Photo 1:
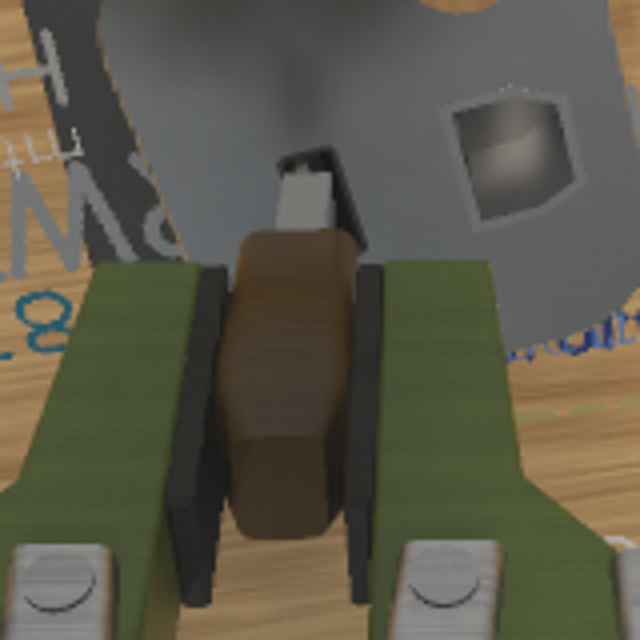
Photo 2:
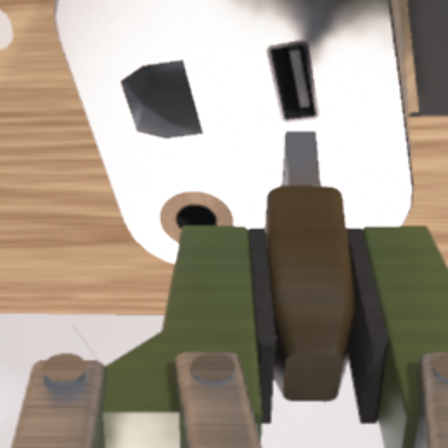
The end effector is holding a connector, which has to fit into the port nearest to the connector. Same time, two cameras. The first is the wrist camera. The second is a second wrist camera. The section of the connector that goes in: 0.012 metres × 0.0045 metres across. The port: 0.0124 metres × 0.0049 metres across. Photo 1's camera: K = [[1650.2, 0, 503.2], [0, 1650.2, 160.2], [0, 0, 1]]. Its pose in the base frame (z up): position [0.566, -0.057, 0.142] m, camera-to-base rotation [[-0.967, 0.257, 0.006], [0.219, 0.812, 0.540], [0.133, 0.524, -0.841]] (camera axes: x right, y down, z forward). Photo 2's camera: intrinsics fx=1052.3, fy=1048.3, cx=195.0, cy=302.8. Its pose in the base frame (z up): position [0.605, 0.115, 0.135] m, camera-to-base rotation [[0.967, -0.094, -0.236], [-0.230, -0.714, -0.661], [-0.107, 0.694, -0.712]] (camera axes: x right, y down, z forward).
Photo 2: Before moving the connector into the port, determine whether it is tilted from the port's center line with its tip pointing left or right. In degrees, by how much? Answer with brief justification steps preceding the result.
Tip at [297, 162]
30 mm back along its center line: [308, 324]
If it were straight, that would be at [288, 309]
The difference has a component of 21.4 px right
At about 8.23 px/mm, that's 21.4 / 8.23 = 2.6 mm
Its rear end leans asin(2.6 / 30) = 5° that way, so its tip points left
Answer: Left, 5 deg
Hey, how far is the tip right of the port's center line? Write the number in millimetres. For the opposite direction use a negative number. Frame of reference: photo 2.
1.4
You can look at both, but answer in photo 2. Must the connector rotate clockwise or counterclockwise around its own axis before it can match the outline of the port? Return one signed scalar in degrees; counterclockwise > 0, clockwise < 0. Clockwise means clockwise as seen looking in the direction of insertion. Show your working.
Across its tip, its midline runs from [281, 161] to [313, 162]
Matched to the port, that would run from [282, 164] to [313, 159]
So it's rolled about 13° clockwise
Answer: 13
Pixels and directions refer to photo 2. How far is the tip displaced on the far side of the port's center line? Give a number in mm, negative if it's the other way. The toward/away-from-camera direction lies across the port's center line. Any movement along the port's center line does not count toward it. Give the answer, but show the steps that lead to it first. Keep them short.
Photo 2: tip at [297, 162], port at [293, 83]
Photo 1: tip at [310, 229], port at [323, 206]
Let g be the gap along the axis, d the offset away from photo 2's camera, and s the offset to the right in photo 2
s ≈ 1.4 mm
In photo 2 it looks 10.9 mm out along the axis: 0.53 g + 0.85 d - 0.01 s = 10.9
In photo 1 it looks 2.0 mm out along the axis: 0.55 g - 0.84 d - 0.01 s = 2.0
Solving: g = 11.9 mm, d = 5.4 mm
Answer: 5.4
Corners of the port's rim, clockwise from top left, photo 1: [281, 163], [329, 150], [363, 248], [316, 260]
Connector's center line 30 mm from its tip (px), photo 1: [288, 420]
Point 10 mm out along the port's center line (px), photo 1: [327, 263]
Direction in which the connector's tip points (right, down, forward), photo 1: [-0.05, -0.45, 0.89]
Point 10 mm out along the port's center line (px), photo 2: [290, 122]
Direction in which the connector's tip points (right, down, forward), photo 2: [0.02, -0.76, 0.66]
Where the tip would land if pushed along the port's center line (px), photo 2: [300, 114]
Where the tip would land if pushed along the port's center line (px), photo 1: [306, 162]
